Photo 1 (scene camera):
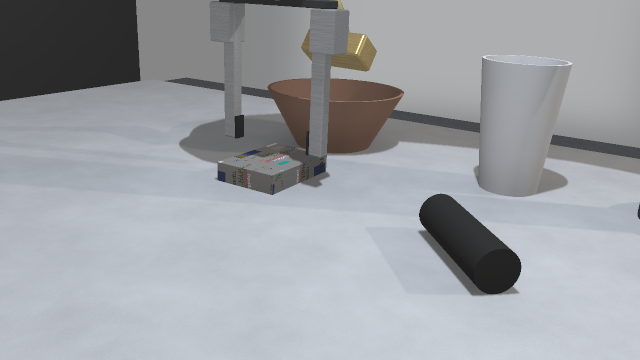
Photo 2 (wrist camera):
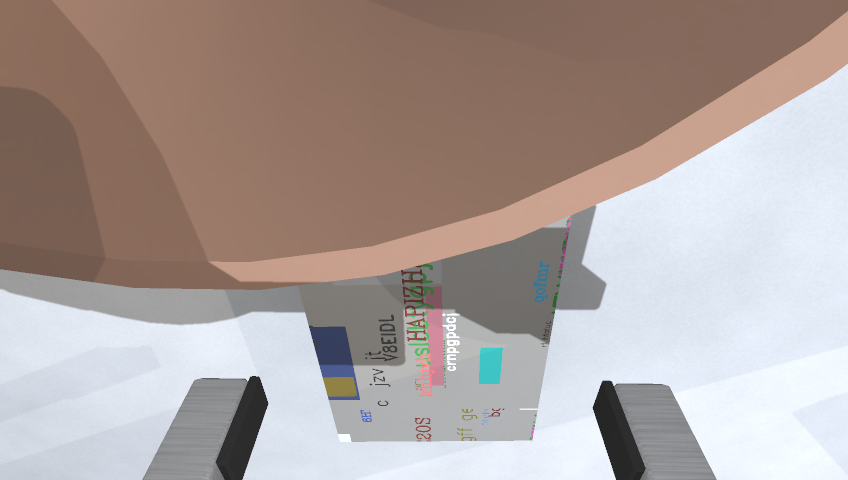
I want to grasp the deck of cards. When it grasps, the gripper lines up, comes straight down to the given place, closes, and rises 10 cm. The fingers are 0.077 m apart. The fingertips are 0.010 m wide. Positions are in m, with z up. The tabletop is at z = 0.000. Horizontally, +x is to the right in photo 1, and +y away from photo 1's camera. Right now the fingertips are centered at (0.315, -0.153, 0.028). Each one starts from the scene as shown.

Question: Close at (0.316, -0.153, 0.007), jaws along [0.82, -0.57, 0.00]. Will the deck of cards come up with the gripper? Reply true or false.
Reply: true

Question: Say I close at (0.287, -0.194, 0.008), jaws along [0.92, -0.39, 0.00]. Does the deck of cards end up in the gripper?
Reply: No.

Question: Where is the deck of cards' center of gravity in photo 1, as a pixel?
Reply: (273, 166)

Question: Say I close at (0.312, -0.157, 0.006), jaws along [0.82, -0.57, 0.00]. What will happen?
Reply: It's held firmly, and lifts cleanly.

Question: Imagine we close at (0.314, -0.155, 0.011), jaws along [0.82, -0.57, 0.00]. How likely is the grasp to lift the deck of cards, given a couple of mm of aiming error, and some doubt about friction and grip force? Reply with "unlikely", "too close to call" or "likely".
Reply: likely

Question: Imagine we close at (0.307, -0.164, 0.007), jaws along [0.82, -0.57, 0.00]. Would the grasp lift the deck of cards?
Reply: Yes.

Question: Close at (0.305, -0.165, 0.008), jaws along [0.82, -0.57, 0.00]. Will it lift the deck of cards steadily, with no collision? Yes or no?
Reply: Yes

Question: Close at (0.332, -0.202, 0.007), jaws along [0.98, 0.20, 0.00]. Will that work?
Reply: No.

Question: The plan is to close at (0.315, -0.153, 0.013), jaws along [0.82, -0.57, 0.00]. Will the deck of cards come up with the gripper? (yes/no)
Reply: yes
